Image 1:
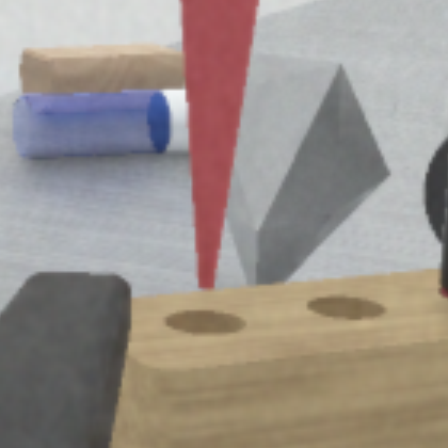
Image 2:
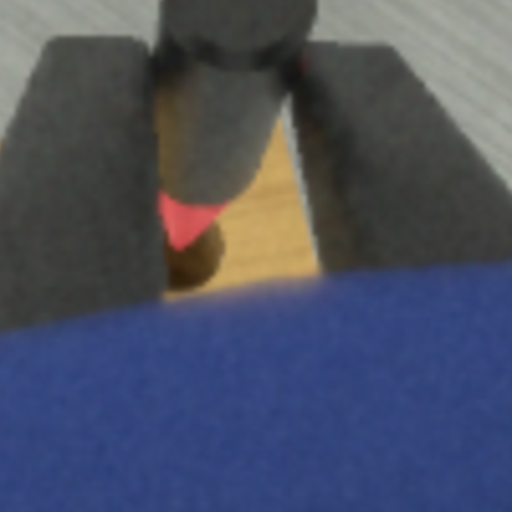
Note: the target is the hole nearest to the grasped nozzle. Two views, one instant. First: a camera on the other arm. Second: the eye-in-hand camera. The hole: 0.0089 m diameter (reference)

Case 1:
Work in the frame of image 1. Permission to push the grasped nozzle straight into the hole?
Yes. It's lined up and straight, so slide it straight in.
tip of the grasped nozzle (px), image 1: [206, 287]
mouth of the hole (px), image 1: [205, 322]
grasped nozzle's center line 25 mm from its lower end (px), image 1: [216, 54]
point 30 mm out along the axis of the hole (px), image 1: [218, 44]
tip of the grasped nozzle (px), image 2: [180, 239]
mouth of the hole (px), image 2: [177, 246]
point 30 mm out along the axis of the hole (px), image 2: [195, 170]
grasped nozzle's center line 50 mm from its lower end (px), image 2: [218, 85]
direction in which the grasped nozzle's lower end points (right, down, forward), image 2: [0.03, 0.28, 0.96]
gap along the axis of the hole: 3.9 mm
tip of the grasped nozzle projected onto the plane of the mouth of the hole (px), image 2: [177, 248]
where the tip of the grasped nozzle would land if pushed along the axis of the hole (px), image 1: [204, 322]
